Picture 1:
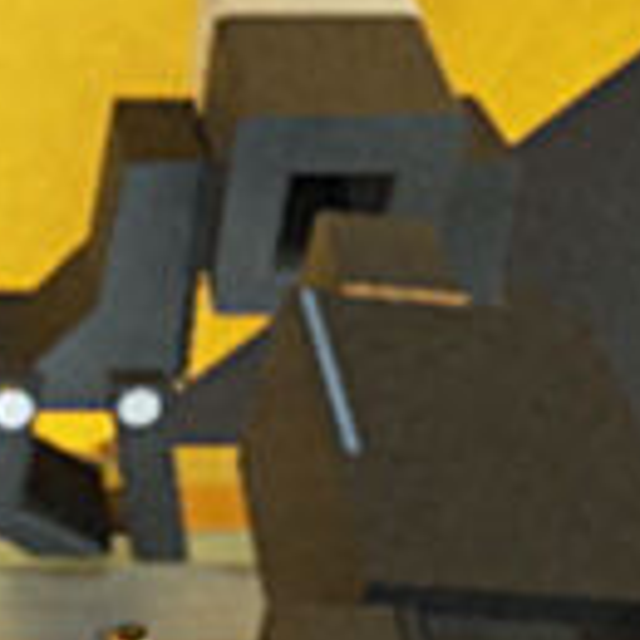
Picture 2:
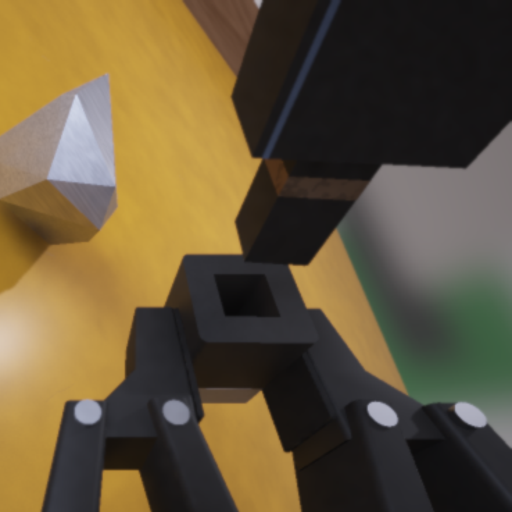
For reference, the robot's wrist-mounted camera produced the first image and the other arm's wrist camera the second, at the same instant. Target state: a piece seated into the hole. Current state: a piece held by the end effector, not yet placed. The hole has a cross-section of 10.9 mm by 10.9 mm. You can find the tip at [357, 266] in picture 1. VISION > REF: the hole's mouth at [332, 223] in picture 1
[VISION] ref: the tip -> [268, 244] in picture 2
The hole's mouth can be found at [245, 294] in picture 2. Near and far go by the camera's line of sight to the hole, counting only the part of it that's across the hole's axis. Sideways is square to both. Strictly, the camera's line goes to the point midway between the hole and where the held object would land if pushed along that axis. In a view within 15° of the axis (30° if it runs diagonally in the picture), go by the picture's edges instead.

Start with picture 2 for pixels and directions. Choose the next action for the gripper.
Tilt the piece's back end 2° right and 2° closer to the camera, pivoting on its tip. Twist it 6° counterclockwise, as seen from its back end. Shift the piece 2 mm right and 2 mm closer to the camera. Then push it straight in.
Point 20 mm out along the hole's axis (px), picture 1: [369, 343]
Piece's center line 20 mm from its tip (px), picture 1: [400, 390]
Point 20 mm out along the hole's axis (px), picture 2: [299, 214]
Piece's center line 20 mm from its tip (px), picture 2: [334, 128]
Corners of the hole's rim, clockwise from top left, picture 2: [213, 273], [265, 274], [280, 317], [224, 316]
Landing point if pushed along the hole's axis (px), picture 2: [242, 285]
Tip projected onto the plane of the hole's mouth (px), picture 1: [336, 200]

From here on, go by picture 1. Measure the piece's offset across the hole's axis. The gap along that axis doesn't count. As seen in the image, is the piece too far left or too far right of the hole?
Too far right

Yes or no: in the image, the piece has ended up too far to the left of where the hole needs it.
No

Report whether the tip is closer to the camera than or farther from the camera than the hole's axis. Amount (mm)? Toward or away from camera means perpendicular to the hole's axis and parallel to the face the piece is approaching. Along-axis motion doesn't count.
2 mm closer

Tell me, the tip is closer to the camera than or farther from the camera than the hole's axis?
Closer

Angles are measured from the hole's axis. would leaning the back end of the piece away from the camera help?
yes

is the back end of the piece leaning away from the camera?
no
